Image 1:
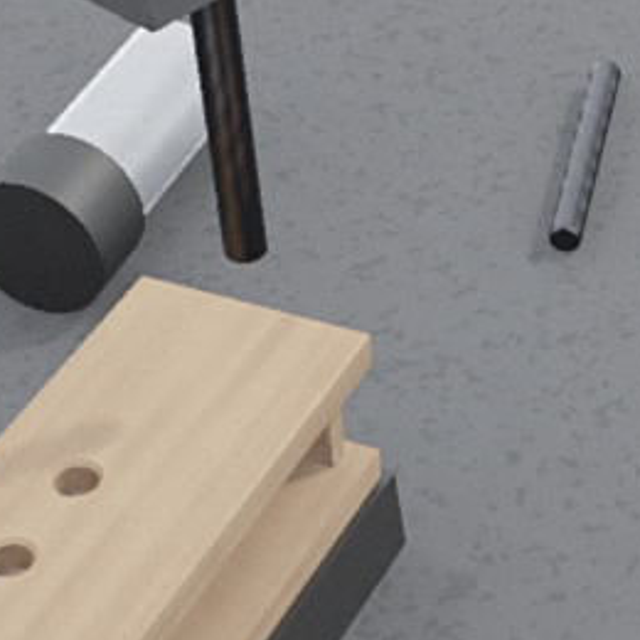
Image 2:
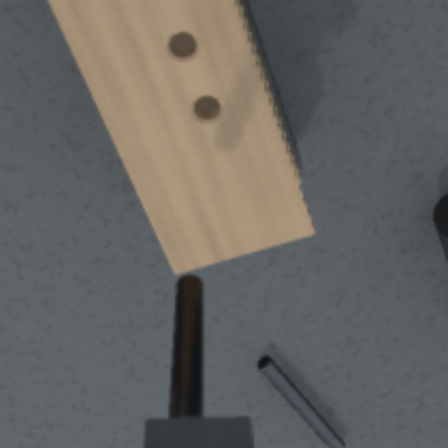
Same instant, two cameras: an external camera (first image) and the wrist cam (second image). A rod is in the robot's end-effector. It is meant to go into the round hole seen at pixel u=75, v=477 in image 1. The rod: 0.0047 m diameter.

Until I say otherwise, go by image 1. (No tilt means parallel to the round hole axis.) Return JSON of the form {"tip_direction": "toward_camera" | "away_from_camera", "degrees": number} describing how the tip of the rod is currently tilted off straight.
{"tip_direction": "away_from_camera", "degrees": 1.7}
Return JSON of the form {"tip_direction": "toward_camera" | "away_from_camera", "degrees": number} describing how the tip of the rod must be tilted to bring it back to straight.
{"tip_direction": "toward_camera", "degrees": 1.7}
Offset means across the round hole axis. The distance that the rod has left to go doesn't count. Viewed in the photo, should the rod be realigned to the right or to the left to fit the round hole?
Left
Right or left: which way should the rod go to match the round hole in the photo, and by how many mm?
Left, 21.5 mm
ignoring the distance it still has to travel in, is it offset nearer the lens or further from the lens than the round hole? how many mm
further from the lens, 11.4 mm
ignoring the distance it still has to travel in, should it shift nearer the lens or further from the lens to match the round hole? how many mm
nearer the lens, 11.4 mm
